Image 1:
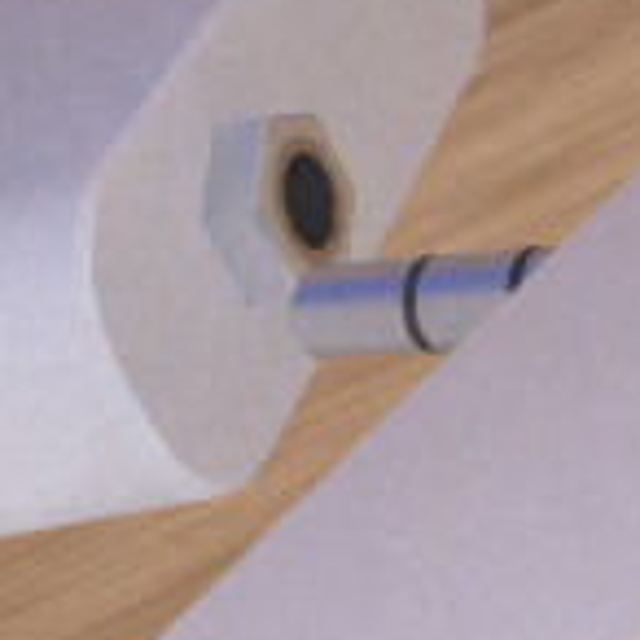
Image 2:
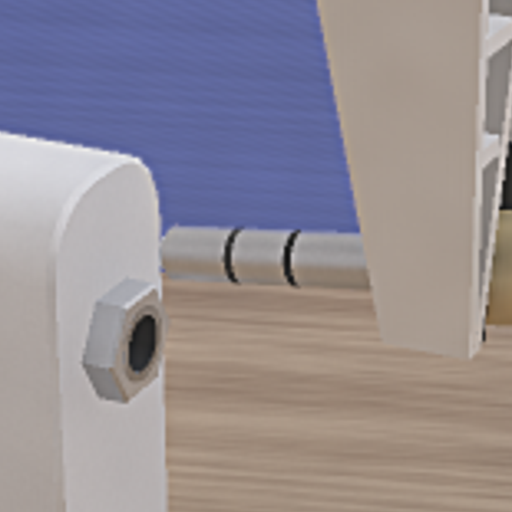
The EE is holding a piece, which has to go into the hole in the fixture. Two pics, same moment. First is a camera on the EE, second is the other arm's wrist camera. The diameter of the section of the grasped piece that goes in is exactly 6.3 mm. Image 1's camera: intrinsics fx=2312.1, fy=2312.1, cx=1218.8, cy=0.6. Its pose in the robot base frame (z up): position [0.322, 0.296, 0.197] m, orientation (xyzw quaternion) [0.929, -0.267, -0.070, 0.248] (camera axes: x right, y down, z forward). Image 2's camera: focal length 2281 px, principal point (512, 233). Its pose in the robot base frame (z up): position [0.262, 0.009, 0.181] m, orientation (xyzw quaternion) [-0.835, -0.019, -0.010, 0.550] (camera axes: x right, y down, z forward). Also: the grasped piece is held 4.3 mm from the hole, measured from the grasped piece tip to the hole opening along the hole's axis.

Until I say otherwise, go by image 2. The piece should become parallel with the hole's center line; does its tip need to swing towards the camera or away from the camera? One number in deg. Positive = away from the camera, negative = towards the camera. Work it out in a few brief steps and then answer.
If it were straight, the piece would be seen about 64° from end-on
It's seen about 59° from end-on
Its rear end leans 64 - 59 = 5° towards the camera, so its tip points away from the camera
So: -5
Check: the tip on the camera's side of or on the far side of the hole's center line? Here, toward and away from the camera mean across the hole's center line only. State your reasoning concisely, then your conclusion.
Image 2: tip at (168, 252), hole at (142, 343)
Image 1: tip at (309, 313), hole at (309, 200)
Let g be the gap along the axis, d the offset away from image 2's camera, and s the offset downward in image 2
s ≈ -11.1 mm
In image 2 it looks 0.7 mm out along the axis: 0.9 g + 0.44 d + 0.01 s = 0.7
In image 1 it looks 7.3 mm across the axis (down is positive): -1.0 d - 0.03 s = 7.3
Solving: g = 4.3 mm, d = -7.0 mm
So: camera's side
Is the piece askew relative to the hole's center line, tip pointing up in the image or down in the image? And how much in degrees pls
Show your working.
Tip at (168, 252)
30 mm back along its center line: (405, 263)
If it were straight, that would be at (409, 299)
The difference has a component of 33.2 px up in the image
At about 8.99 px/mm, that's 33.2 / 8.99 = 3.7 mm
Its rear end leans asin(3.7 / 30) = 7° that way, so its tip points down in the image
So: down, 7°
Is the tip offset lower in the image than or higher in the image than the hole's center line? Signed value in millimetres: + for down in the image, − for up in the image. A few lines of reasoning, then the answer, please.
Tip at (168, 252), hole at (142, 343)
Gap along the axis ≈ 4.3 mm
Pushed straight in, it lands at (135, 246)
Its miss has a component of 94.4 px up in the image
Scale that way ≈ 8.51 px/mm
Offset = 94.4 / 8.51 = 11.1 mm
So: -11.1
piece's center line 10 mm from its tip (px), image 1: (443, 302)
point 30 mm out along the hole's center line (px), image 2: (375, 392)
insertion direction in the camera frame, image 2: [-0.94, -0.17, 0.31]
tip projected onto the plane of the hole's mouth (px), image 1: (248, 325)
